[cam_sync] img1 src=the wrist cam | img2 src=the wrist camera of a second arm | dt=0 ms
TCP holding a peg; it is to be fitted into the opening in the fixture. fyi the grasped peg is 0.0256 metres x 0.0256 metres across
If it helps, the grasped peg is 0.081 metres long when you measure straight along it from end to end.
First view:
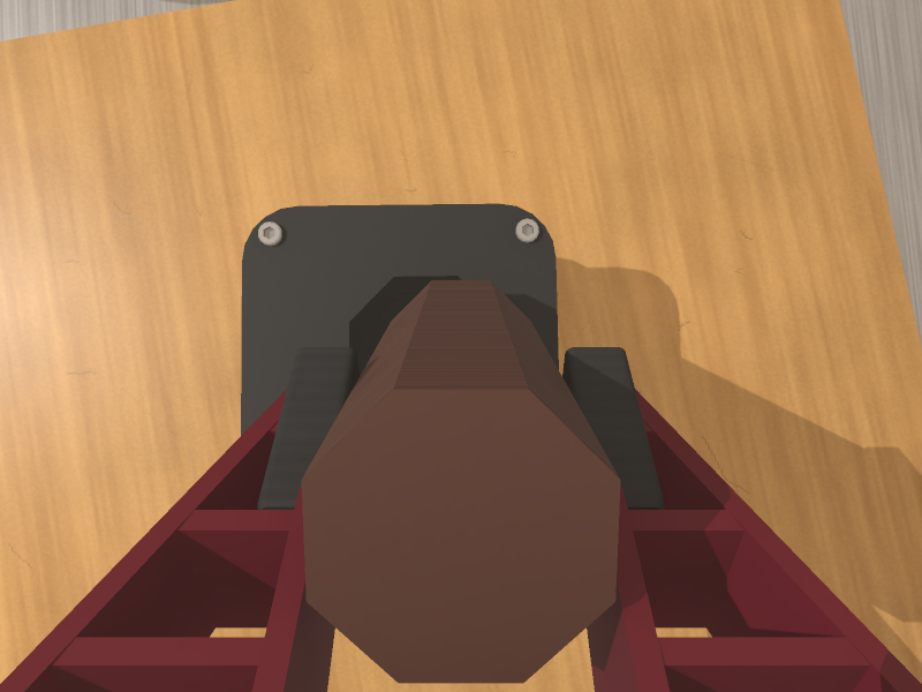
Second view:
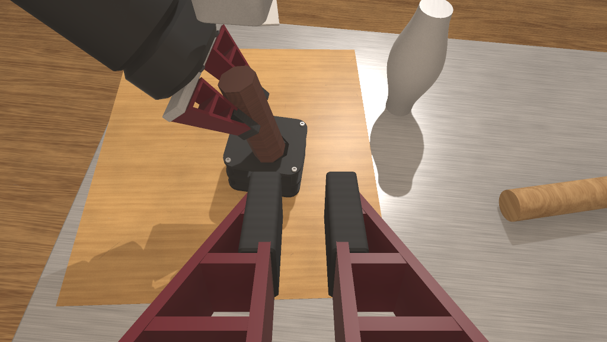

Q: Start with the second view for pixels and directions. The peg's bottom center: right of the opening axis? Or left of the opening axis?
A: left
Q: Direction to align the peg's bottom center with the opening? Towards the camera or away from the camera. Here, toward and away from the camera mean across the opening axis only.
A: away
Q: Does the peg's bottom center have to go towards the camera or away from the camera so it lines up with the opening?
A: away
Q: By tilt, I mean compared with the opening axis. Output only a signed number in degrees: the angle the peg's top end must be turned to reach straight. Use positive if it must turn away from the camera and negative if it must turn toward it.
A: -5
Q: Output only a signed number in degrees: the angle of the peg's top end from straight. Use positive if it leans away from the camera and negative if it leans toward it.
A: 5
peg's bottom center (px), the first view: (460, 349)
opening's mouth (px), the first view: (426, 352)
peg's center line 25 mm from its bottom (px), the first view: (460, 381)
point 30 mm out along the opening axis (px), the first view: (421, 339)
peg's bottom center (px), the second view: (269, 150)
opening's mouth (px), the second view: (271, 147)
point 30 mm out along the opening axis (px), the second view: (270, 125)
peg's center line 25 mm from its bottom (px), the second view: (261, 131)
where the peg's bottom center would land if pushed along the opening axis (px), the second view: (270, 153)
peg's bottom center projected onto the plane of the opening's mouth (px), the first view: (460, 351)
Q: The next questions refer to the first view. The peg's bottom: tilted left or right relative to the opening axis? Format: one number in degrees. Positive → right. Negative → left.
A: 1
